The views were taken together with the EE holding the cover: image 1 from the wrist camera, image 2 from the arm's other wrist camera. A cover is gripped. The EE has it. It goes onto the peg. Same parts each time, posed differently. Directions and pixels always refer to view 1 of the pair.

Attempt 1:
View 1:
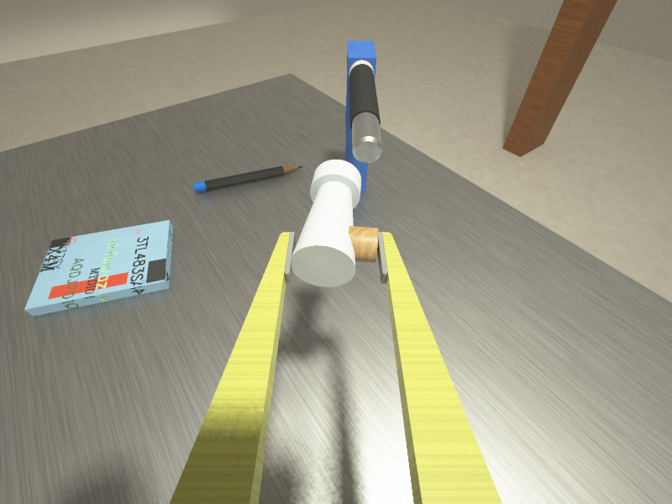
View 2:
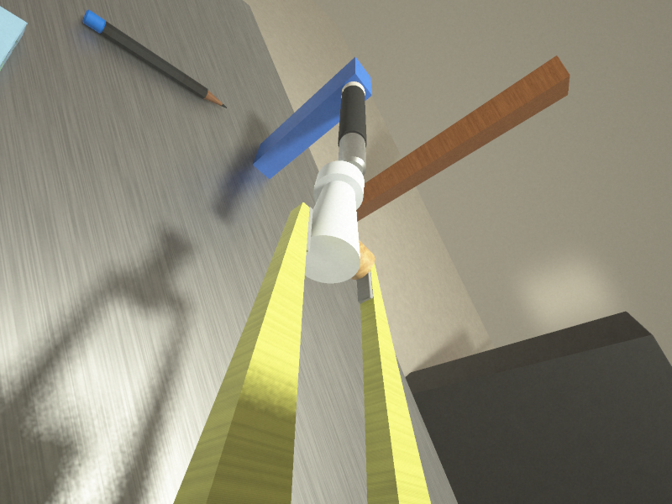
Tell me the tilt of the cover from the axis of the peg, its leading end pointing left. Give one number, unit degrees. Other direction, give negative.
-4.9
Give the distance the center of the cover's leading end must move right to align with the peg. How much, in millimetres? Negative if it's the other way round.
17
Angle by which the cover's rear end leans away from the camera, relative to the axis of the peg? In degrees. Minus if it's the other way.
0.0
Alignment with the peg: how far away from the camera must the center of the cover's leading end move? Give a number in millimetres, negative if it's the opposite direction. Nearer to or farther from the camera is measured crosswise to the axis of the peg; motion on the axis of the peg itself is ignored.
8

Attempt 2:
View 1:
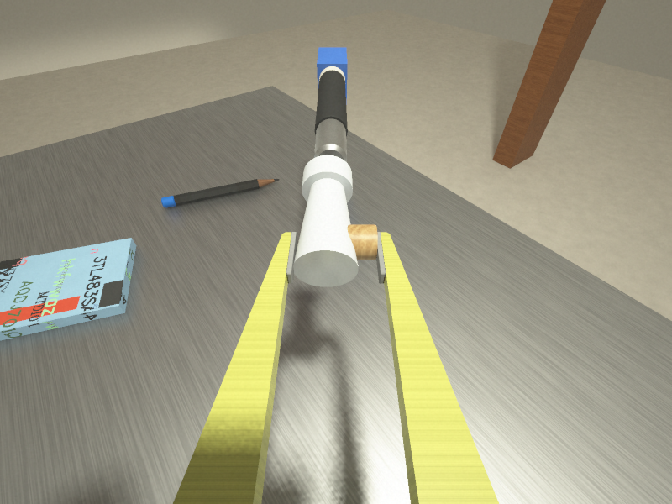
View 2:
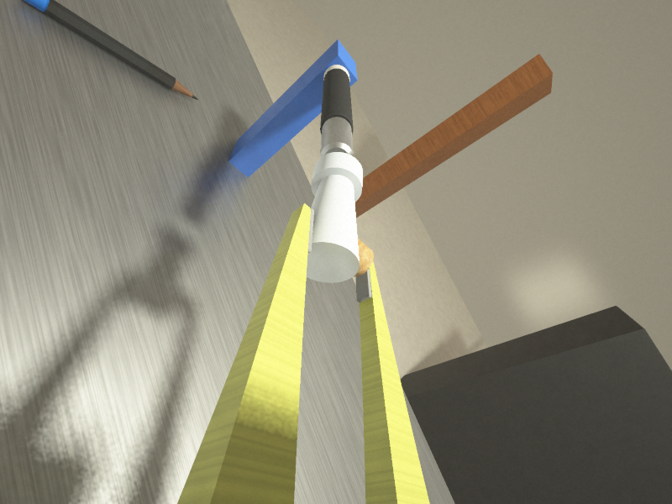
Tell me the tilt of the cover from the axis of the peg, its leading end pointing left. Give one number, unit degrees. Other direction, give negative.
0.3
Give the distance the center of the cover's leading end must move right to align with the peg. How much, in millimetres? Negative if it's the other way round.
1
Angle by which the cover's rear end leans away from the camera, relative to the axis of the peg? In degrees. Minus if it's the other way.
6.8
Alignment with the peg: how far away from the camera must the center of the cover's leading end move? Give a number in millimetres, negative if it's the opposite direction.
2

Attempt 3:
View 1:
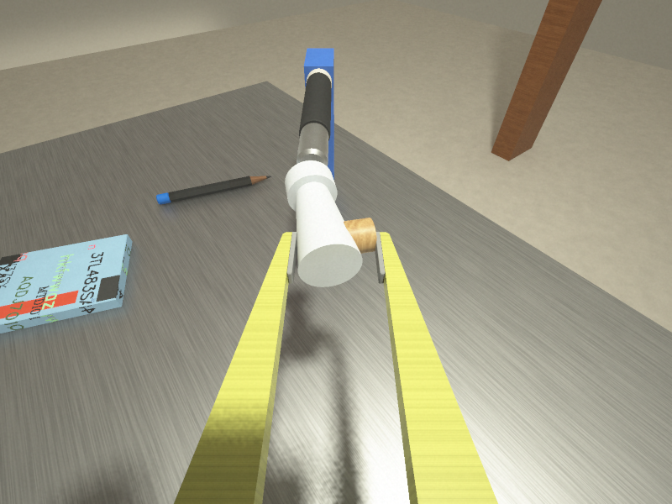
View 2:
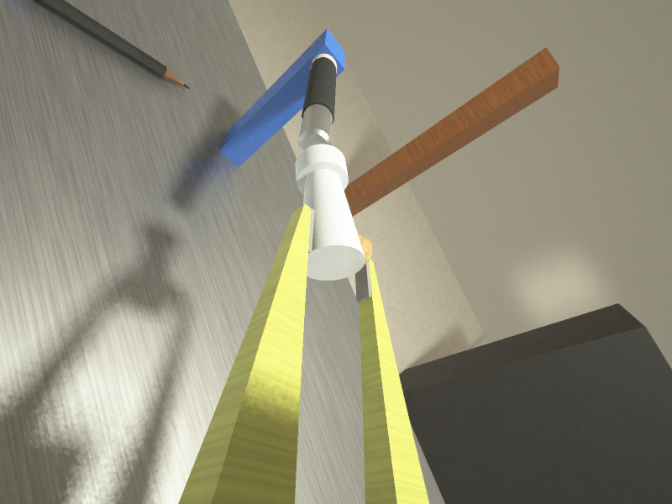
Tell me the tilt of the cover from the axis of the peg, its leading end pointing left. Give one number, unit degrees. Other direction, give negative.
11.7
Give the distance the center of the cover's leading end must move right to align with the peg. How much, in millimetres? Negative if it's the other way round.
1
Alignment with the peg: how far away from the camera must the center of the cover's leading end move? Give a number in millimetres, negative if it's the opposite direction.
6
